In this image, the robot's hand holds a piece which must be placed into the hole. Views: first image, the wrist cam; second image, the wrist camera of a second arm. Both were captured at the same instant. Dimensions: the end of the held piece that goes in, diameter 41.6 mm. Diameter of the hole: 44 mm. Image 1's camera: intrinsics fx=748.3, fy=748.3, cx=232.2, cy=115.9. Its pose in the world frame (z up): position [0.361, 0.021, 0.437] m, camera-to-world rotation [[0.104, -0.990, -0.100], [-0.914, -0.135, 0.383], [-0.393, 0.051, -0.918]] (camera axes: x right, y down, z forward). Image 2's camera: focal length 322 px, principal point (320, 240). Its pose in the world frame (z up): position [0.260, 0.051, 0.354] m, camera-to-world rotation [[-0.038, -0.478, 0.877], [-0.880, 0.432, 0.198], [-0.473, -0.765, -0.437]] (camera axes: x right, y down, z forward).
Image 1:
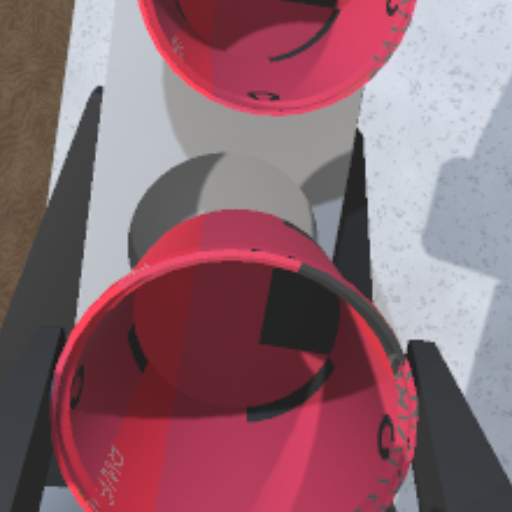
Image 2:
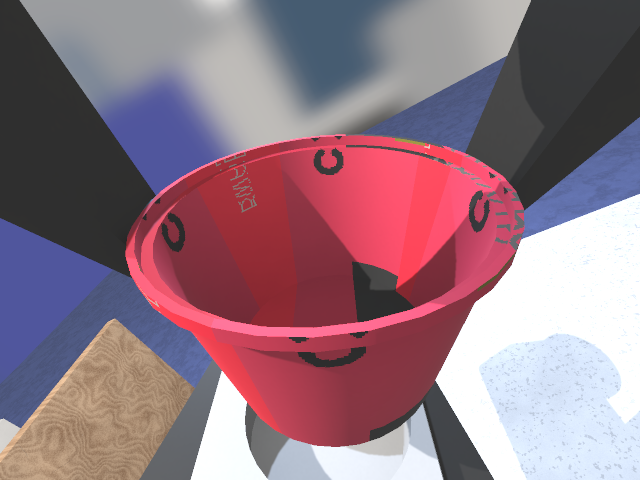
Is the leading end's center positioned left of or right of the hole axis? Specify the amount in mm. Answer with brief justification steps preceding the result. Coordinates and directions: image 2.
Leading end at (334, 340), hole at (327, 405)
Gap along the axis ≈ 29.4 mm
Pushed straight in, it lands at (330, 413)
Its miss has a component of 3.4 px right
Scale that way ≈ 3.75 px/mm
Offset = 3.4 / 3.75 = 0.9 mm
=> 0.9 mm right

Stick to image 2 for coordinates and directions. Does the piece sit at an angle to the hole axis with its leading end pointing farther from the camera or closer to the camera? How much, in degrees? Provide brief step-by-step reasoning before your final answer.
Leading end at (334, 340)
30 mm back along its center line: (322, 221)
If it were straight, that would be at (340, 217)
The difference has a component of 2.9 px closer to the camera
At about 3.08 px/mm, that's 2.9 / 3.08 = 0.9 mm
Its back end leans asin(0.9 / 30) = 2° that way, so its leading end points farther from the camera
=> 2° farther

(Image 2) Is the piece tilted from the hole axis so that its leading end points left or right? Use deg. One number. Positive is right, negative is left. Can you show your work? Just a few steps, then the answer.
Leading end at (334, 340)
30 mm back along its center line: (322, 221)
If it were straight, that would be at (340, 217)
The difference has a component of 17.8 px left
At about 6.18 px/mm, that's 17.8 / 6.18 = 2.9 mm
Its back end leans asin(2.9 / 30) = 6° that way, so its leading end points right
=> +6

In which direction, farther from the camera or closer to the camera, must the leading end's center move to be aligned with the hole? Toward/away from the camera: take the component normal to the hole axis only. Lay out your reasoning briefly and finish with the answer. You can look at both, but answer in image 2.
Image 2: leading end at (334, 340), hole at (327, 405)
Image 1: leading end at (236, 311), hole at (223, 245)
Let g be the gap along the axis, d the offset away from image 2's camera, and s the offset to the right in image 2
s ≈ 0.9 mm
In image 2 it looks 12.5 mm out along the axis: 0.49 g + 0.87 d - 0.01 s = 12.5
In image 1 it looks 12.9 mm out along the axis: 0.36 g - 0.86 d + 0.36 s = 12.9
Solving: g = 29.5 mm, d = -2.3 mm
=> farther

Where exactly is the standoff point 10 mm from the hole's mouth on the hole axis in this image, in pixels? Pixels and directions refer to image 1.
(226, 261)

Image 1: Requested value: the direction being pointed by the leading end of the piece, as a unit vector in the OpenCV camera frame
[0.02, -0.20, 0.98]

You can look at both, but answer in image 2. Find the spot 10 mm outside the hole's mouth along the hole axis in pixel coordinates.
(328, 383)

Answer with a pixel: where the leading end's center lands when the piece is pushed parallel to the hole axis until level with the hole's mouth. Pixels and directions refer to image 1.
(225, 254)

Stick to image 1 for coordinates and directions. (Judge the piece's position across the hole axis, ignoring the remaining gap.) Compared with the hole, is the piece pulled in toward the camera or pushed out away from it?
Pushed out

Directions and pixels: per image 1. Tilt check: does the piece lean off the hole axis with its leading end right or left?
right

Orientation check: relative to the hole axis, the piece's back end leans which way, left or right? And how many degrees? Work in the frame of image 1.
6° left
